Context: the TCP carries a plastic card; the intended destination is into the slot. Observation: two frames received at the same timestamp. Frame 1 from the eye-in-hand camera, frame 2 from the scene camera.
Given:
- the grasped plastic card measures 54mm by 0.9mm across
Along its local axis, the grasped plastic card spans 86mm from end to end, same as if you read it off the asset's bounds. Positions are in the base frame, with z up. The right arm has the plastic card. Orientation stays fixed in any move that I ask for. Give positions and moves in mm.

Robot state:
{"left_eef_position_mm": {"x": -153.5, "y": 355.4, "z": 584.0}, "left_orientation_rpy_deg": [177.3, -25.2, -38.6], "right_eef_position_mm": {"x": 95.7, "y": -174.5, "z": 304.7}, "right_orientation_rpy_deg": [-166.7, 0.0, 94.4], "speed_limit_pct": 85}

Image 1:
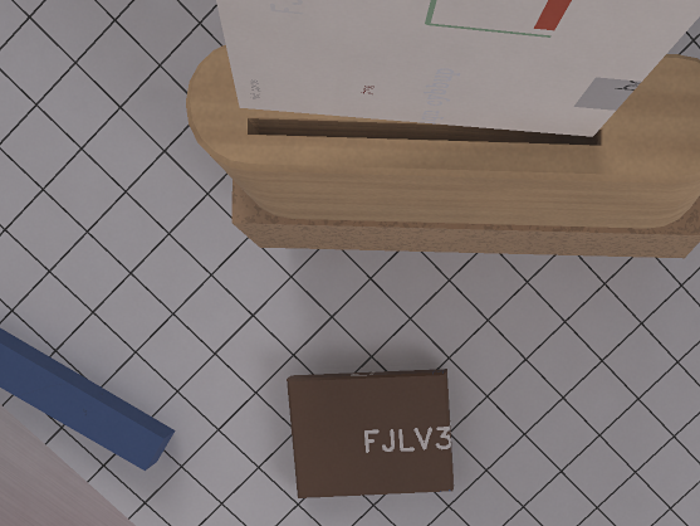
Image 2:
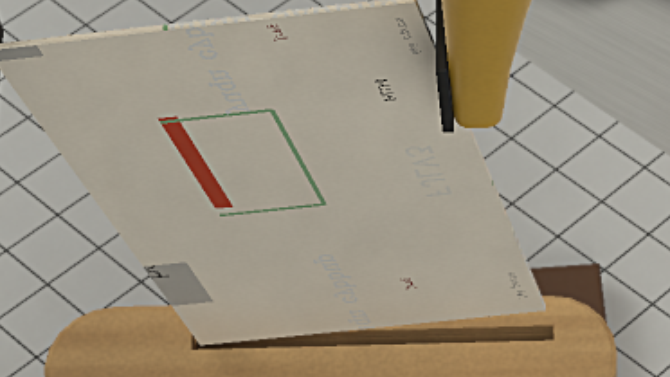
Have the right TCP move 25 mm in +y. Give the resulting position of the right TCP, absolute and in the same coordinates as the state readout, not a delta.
{"x": 95.7, "y": -149.5, "z": 304.7}
